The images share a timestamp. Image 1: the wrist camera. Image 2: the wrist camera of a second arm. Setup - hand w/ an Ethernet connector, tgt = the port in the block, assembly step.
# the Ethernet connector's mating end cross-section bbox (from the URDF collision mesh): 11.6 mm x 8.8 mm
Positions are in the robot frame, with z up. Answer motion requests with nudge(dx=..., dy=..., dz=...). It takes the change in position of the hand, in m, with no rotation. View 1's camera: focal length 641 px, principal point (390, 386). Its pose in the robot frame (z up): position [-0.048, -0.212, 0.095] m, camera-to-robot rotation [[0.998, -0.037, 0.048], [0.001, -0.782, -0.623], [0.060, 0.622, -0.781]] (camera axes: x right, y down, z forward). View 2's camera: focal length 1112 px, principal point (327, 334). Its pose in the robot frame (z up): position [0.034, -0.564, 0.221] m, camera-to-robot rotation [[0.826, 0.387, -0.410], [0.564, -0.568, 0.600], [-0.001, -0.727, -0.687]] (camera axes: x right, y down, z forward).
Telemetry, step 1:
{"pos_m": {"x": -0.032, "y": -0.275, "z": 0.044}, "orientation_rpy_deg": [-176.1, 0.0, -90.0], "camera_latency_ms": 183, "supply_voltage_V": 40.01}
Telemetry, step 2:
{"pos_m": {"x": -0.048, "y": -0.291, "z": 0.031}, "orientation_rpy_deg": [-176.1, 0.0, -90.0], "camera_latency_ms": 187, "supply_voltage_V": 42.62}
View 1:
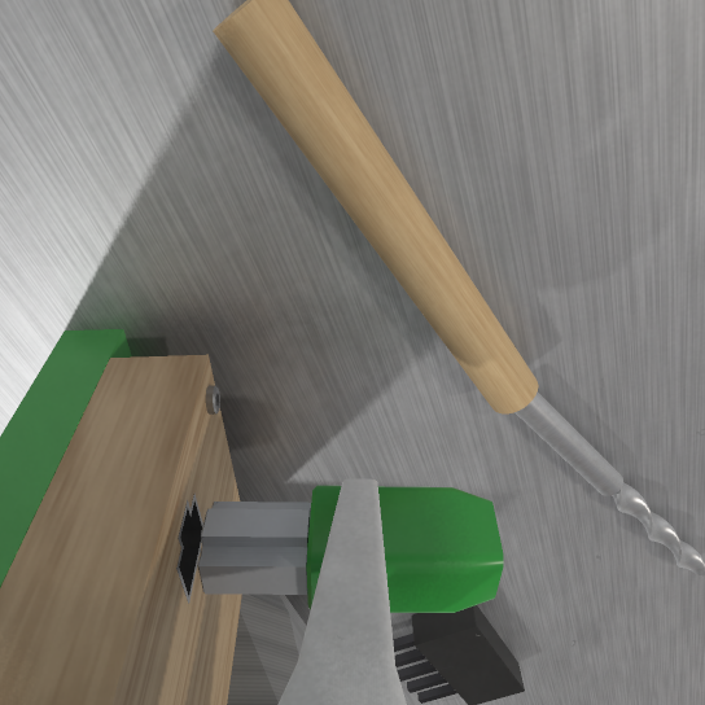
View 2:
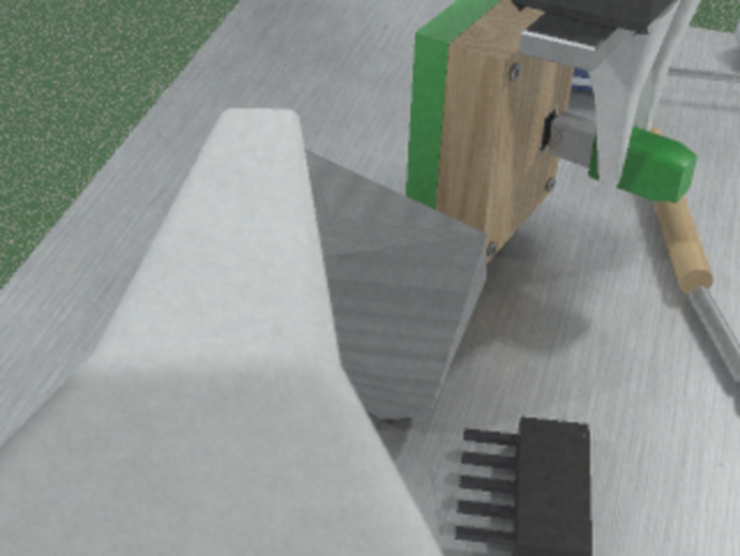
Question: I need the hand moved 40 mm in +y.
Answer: nudge(dx=0.000, dy=0.040, dz=0.000)
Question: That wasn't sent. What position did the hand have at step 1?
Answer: {"x": -0.032, "y": -0.275, "z": 0.044}
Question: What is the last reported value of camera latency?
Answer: 187 ms
